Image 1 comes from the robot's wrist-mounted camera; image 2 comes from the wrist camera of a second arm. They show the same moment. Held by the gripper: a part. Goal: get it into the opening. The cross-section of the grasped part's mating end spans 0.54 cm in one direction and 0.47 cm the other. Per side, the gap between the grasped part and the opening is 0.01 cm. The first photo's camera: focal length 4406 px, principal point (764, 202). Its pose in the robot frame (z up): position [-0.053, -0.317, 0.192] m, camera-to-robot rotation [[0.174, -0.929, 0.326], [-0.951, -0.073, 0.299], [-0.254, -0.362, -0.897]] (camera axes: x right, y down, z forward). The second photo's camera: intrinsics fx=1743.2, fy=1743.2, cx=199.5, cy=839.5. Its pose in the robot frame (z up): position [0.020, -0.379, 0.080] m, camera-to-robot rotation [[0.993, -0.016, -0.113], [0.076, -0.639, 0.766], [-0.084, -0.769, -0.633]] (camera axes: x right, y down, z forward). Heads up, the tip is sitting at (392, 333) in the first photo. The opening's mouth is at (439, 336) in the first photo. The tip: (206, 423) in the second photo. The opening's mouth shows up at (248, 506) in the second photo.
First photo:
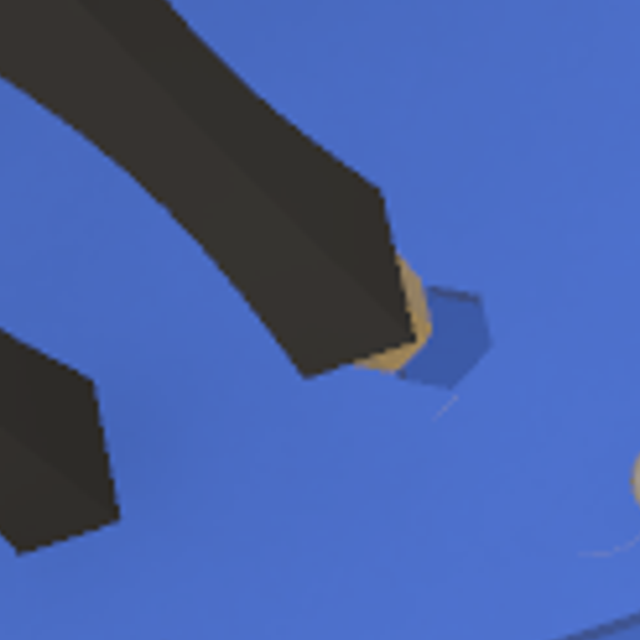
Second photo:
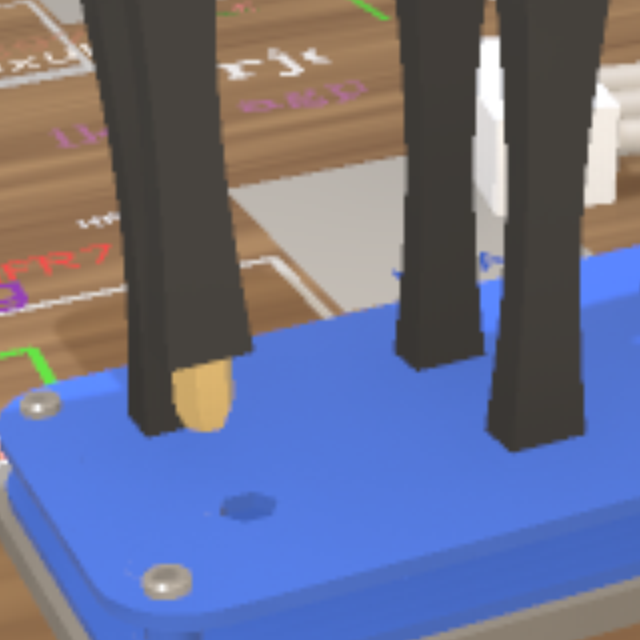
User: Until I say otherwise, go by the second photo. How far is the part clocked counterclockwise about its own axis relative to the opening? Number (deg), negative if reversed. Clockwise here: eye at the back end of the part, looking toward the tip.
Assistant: 0
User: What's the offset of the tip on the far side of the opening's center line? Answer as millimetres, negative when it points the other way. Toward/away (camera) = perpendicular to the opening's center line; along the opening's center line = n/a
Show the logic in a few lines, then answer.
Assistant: The second photo: tip at (206, 423), opening at (248, 506)
The first photo: tip at (392, 333), opening at (439, 336)
Let g be the gap along the axis, d the offset away from the second photo's camera, and s the offset to the right in the second photo
s ≈ -3.1 mm
In the second photo it looks 7.4 mm out along the axis: 0.88 g + 0.48 d + 0.01 s = 7.4
In the first photo it looks -1.5 mm across the axis (right is positive): -0.69 d + 0.72 s = -1.5
Solving: g = 9.0 mm, d = -1.1 mm
So: -1.1
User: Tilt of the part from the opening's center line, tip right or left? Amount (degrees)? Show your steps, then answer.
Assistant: Tip at (206, 423)
30 mm back along its center line: (174, 59)
If it were straight, that would be at (174, 60)
The difference has a component of 0.5 px left
At about 13.15 px/mm, that's 0.5 / 13.15 = 0.0 mm
Its back end leans asin(0.0 / 30) = 0° that way
So: 0°
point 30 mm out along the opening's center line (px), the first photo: (212, 99)
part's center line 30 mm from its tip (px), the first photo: (143, 84)
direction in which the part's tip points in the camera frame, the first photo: [0.26, 0.36, 0.90]
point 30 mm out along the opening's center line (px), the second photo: (223, 171)
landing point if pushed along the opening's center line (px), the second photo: (215, 515)
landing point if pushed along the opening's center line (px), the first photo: (454, 396)
